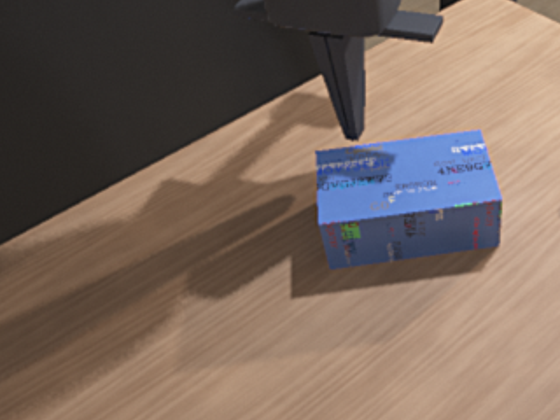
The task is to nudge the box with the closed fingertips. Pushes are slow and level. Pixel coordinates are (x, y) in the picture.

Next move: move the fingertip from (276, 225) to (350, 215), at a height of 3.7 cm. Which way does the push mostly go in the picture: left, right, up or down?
right

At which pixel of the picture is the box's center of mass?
(406, 198)

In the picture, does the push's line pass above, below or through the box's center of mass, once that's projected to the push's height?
Below it

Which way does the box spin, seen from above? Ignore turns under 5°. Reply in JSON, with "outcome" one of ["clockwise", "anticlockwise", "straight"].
{"outcome": "anticlockwise"}
